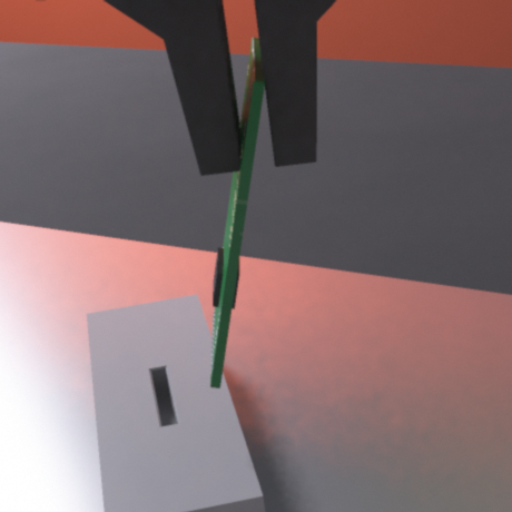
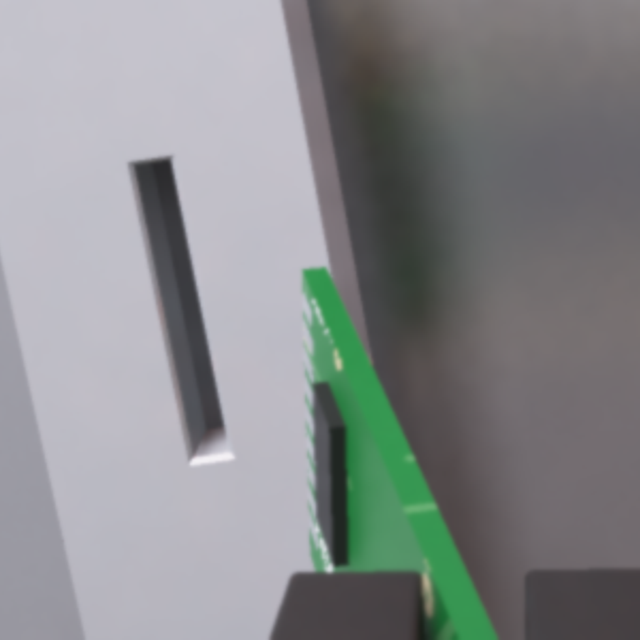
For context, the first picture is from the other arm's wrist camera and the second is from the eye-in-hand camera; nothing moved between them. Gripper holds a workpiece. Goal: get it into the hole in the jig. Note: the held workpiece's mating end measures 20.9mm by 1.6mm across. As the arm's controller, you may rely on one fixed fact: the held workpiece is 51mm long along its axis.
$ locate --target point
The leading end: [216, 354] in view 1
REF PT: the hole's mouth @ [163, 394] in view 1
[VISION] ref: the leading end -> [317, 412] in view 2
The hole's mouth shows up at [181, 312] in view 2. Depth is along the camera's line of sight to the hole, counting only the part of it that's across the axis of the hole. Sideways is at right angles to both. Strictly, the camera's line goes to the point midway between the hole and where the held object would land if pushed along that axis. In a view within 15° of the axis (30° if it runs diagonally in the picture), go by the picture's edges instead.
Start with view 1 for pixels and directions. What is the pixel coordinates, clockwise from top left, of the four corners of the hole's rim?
[150, 369], [165, 366], [177, 422], [161, 425]

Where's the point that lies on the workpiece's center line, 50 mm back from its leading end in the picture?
[257, 62]

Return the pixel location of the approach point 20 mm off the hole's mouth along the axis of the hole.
[144, 287]

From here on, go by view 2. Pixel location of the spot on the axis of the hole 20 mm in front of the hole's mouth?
[123, 413]

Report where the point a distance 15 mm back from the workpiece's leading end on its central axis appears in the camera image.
[358, 523]

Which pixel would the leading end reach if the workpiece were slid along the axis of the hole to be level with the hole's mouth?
[329, 370]

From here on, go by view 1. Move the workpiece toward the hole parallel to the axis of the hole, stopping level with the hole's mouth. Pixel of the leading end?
[223, 399]

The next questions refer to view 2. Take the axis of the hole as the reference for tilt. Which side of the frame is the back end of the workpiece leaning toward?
Right

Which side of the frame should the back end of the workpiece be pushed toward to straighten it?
Left

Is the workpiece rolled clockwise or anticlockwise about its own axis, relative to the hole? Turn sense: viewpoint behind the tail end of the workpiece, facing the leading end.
clockwise
